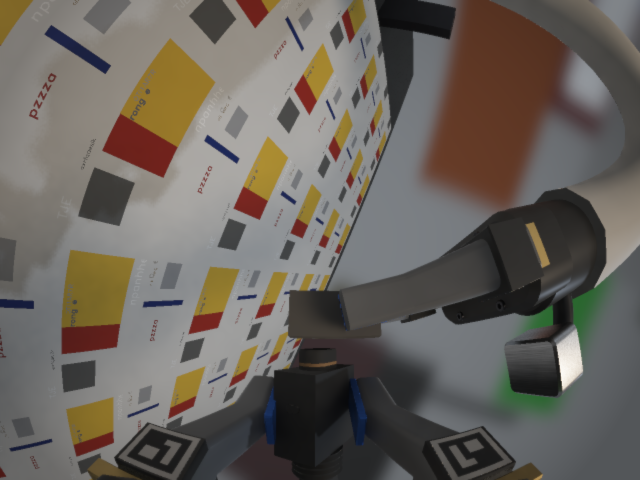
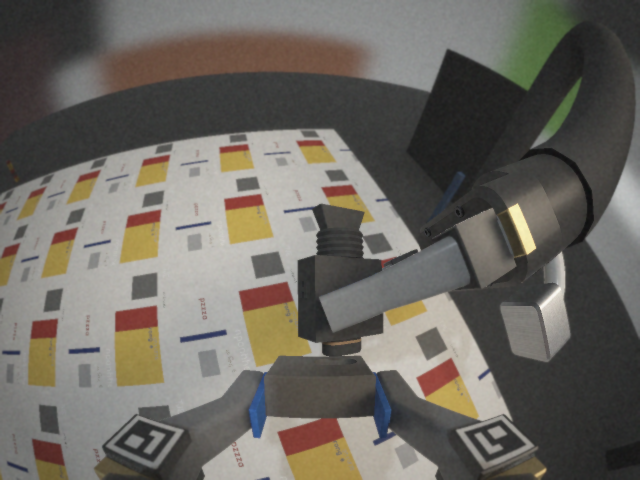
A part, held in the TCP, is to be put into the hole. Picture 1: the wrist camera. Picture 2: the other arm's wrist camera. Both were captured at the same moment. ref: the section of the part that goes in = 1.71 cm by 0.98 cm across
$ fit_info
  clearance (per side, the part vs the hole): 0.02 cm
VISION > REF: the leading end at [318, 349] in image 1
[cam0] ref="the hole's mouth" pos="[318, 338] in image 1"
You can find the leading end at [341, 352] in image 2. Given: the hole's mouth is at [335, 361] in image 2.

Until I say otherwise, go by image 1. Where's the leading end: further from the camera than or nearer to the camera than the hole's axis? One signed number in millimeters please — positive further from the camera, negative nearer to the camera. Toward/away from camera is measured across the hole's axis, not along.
-3
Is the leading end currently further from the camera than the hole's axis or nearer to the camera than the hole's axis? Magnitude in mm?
3 mm nearer
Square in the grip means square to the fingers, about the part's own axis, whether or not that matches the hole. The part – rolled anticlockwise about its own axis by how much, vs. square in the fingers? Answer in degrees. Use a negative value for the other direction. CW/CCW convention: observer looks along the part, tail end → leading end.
29
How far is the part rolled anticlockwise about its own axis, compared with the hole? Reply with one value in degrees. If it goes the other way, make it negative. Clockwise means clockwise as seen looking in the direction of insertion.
29
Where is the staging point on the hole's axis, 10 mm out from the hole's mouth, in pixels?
[318, 365]
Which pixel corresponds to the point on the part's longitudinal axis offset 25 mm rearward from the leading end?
[317, 414]
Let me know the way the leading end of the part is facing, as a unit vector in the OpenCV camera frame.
[0.01, -0.93, 0.37]
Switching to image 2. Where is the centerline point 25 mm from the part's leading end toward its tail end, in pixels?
[341, 292]
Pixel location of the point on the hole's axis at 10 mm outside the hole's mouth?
[335, 338]
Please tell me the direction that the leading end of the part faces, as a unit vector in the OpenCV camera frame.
[0.01, 0.98, -0.21]
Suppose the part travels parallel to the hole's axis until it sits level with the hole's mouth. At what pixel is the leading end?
[341, 361]
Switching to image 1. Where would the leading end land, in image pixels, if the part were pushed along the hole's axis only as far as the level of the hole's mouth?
[318, 338]
